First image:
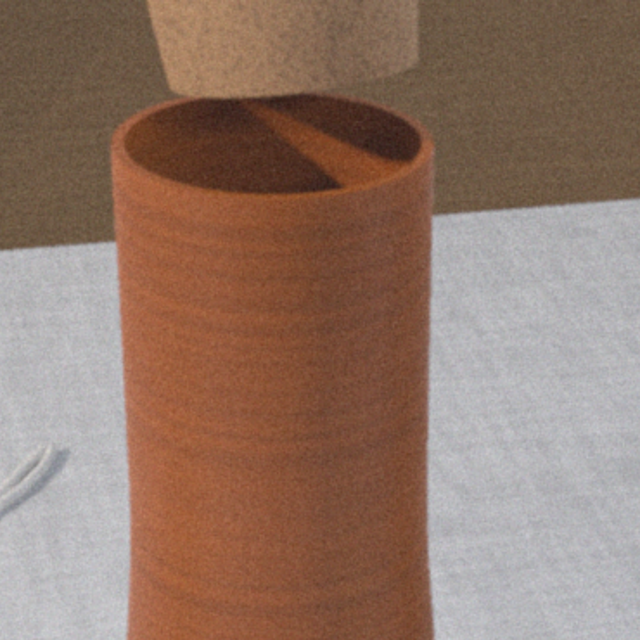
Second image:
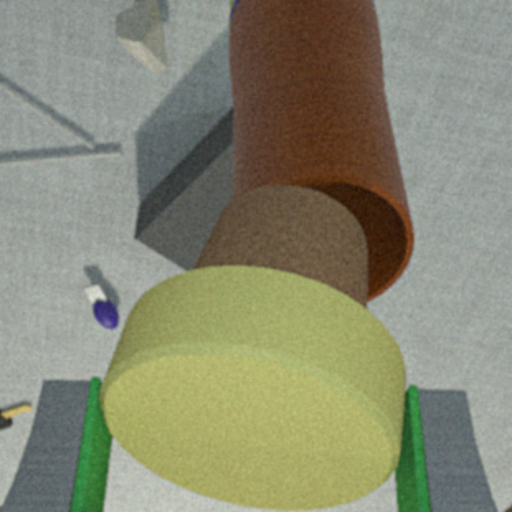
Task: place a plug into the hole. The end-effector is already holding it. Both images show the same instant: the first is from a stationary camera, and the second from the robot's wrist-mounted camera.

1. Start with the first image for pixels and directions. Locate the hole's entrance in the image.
(274,140)
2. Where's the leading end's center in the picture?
(294,71)
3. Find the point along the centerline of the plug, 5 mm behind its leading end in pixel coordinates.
(288,26)
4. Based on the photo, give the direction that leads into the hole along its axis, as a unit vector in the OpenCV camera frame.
[-0.05, 0.89, 0.46]
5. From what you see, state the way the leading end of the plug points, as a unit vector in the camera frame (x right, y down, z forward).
[0.09, 0.94, 0.33]
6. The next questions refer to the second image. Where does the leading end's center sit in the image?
(289,247)
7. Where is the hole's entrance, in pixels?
(321,252)
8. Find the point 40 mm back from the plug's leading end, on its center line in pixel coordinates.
(246,435)
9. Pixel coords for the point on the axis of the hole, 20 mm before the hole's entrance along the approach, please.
(329,331)
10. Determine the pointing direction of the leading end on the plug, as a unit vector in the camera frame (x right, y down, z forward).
[0.20, -0.81, 0.55]
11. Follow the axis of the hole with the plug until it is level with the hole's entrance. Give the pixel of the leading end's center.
(288,228)
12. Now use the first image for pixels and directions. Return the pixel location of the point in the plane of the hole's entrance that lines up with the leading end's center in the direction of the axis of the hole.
(294,114)
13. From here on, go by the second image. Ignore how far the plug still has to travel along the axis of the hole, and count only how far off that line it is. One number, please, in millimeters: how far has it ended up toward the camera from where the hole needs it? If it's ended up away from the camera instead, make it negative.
+6.4 mm
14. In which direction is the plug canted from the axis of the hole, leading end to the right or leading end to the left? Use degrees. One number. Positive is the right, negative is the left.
11
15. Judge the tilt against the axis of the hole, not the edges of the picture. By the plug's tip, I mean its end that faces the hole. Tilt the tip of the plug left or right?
Left
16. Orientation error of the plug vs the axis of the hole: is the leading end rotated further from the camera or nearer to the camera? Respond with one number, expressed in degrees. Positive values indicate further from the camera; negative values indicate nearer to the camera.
-1
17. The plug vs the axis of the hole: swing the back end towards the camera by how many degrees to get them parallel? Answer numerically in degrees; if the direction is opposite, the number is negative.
1
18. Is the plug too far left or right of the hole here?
left
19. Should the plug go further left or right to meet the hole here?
right
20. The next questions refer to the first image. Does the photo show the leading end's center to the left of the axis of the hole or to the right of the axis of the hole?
Right
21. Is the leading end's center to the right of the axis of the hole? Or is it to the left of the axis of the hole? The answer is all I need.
Right
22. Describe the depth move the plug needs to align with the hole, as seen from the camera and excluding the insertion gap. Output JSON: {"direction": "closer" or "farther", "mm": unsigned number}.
{"direction": "closer", "mm": 8.4}
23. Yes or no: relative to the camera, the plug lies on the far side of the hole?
Yes
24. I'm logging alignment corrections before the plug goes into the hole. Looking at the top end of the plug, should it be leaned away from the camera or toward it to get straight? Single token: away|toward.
toward
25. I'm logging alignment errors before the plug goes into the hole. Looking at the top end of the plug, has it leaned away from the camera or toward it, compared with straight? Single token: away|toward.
away
